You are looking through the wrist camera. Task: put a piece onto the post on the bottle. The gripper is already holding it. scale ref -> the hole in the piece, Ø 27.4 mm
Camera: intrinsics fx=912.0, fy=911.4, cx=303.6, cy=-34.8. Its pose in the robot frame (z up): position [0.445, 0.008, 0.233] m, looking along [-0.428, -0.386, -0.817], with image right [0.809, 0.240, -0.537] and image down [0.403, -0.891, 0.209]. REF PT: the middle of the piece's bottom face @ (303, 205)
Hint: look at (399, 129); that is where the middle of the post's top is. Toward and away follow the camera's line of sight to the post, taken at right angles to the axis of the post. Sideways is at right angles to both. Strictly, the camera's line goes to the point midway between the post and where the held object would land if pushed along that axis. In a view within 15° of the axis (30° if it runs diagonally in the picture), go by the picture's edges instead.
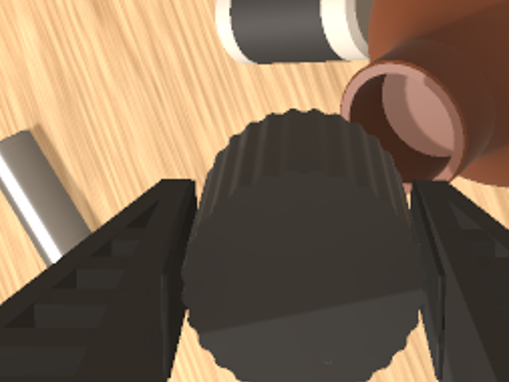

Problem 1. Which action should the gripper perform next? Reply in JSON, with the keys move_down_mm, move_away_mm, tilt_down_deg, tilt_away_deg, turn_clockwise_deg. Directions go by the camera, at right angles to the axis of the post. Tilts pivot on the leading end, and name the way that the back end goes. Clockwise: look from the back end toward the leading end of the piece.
{"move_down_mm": -0.1, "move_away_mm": 0.4, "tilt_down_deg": -19, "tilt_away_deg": 27, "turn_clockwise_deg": 0}

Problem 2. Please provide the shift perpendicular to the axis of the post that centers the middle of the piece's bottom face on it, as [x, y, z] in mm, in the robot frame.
[-0.3, -0.3, 0.0]

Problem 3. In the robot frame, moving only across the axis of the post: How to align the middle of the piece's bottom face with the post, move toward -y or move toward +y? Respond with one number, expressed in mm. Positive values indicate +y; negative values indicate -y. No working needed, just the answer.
0

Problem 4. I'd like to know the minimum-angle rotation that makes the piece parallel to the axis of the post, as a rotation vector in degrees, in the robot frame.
[14, -30, 0]

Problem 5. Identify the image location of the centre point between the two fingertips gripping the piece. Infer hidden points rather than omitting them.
(303, 222)

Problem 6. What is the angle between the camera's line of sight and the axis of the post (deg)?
35 deg

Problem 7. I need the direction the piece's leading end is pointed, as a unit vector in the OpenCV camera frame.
[0.00, -0.16, 0.99]

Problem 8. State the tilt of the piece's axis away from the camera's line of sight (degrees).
24 deg

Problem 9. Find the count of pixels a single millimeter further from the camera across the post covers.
4.4

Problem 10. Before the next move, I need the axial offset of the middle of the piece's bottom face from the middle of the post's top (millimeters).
33 mm

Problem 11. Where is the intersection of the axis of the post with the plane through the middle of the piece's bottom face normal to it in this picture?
(301, 206)

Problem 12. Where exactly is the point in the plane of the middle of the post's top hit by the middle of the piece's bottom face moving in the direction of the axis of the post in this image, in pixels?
(401, 128)

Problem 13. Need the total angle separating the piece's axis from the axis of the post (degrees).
33 deg
